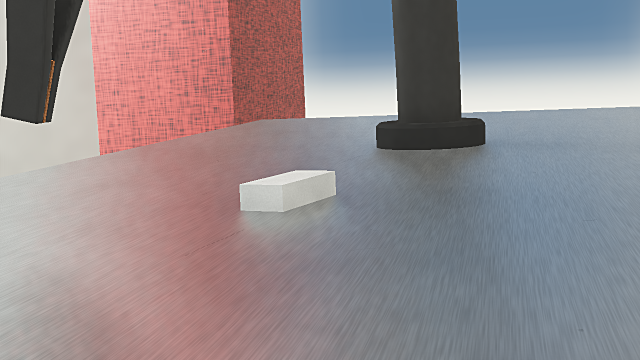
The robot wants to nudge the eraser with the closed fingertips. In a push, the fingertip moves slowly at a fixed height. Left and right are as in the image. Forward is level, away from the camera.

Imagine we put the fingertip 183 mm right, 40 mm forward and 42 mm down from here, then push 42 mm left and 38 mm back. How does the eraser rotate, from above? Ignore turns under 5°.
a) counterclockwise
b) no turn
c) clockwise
b
